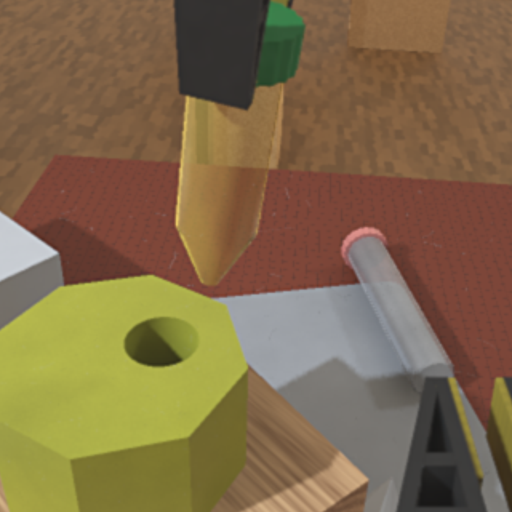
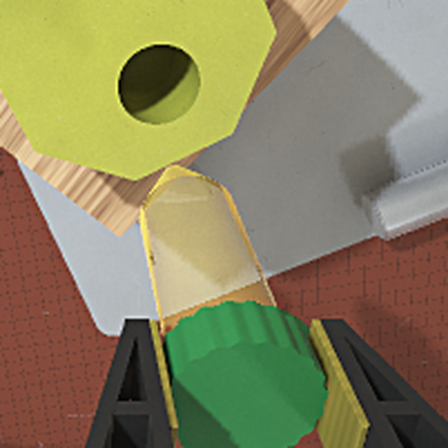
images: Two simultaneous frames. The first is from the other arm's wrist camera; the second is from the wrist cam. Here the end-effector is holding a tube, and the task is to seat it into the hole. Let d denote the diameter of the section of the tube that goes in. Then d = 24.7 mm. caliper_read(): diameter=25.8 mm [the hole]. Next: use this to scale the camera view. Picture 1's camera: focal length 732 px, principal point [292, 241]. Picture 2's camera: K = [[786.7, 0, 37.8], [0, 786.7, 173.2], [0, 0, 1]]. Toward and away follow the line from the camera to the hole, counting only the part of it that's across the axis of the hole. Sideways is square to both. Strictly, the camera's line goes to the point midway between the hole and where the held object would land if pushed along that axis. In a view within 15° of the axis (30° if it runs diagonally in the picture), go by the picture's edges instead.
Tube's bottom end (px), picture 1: [210, 279]
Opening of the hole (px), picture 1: [161, 340]
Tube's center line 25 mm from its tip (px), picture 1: [218, 216]
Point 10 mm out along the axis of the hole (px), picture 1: [160, 318]
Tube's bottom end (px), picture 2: [174, 174]
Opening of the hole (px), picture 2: [159, 85]
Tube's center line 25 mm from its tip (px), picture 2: [189, 222]
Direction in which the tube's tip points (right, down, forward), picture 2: [0.00, -0.49, 0.87]
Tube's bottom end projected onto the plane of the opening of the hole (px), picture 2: [154, 138]
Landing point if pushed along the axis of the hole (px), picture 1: [210, 349]
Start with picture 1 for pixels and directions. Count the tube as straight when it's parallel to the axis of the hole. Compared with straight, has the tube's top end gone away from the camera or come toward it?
Toward
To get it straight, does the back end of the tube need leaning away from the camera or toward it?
Away from the camera
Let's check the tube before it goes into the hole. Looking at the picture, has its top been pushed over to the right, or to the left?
Right
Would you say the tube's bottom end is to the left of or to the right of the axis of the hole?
Right
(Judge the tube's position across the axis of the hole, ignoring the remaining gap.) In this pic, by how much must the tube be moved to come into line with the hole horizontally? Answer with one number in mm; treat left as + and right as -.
+17 mm
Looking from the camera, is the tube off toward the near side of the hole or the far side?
Near side
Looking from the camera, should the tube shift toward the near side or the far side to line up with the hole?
Far side
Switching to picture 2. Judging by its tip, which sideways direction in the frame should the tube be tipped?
Left
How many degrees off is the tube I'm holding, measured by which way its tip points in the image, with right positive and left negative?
6°
